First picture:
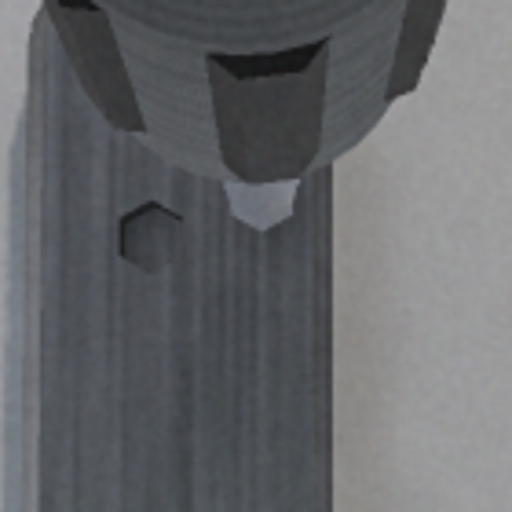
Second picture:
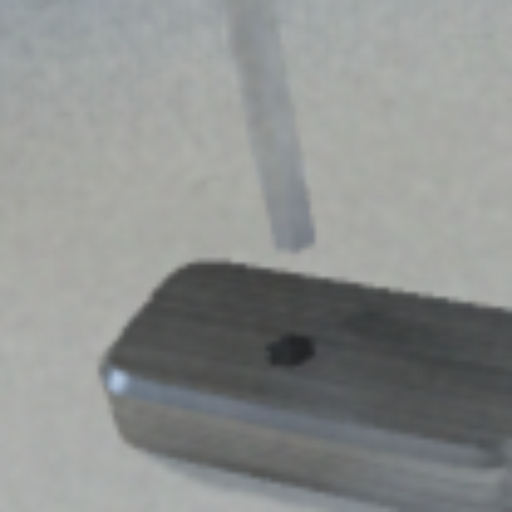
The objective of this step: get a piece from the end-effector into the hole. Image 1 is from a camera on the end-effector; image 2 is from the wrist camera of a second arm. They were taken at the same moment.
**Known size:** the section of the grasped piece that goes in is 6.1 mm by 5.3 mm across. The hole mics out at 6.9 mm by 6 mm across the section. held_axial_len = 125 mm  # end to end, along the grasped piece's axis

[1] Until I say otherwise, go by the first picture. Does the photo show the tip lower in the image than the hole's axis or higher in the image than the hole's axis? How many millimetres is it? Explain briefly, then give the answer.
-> Tip at (262, 198), hole at (151, 236)
Gap along the axis ≈ 9.2 mm
Pushed straight in, it lands at (264, 207)
Its miss has a component of 29.3 px up in the image
Scale that way ≈ 10.82 px/mm
Offset = 29.3 / 10.82 = 2.7 mm
So: 2.7 mm higher
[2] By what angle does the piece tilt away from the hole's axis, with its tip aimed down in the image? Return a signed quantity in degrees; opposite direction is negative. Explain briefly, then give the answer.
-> Tip at (262, 198)
50 mm back along its center line: (256, 106)
If it were straight, that would be at (246, 130)
The difference has a component of 23.3 px up in the image
At about 14.31 px/mm, that's 23.3 / 14.31 = 1.6 mm
Its back end leans asin(1.6 / 50) = 2° that way, so its tip points down in the image
So: 2
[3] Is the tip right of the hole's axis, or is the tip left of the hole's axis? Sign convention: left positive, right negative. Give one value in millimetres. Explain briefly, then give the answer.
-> Tip at (262, 198), hole at (151, 236)
Gap along the axis ≈ 9.2 mm
Pushed straight in, it lands at (264, 207)
Its miss has a component of 113.2 px right
Scale that way ≈ 10.83 px/mm
Offset = 113.2 / 10.83 = 10.5 mm
So: -10.5
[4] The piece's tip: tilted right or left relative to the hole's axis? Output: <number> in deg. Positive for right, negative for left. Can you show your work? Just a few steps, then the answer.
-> Tip at (262, 198)
50 mm back along its center line: (256, 106)
If it were straight, that would be at (246, 130)
The difference has a component of 10.1 px right
At about 14.42 px/mm, that's 10.1 / 14.42 = 0.7 mm
Its back end leans asin(0.7 / 50) = 1° that way, so its tip points left
So: -1
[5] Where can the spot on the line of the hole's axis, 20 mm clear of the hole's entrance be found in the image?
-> (135, 218)
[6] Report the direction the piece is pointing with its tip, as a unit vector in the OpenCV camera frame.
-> [-0.01, 0.18, 0.98]
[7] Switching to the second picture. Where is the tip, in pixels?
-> (295, 241)
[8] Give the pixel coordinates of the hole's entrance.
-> (290, 351)
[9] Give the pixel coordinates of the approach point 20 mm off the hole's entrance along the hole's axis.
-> (264, 223)
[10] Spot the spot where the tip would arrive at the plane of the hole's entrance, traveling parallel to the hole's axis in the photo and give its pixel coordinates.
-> (305, 297)
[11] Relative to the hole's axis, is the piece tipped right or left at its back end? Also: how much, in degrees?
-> 1 deg left
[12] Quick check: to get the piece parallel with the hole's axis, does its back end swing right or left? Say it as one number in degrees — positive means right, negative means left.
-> 1
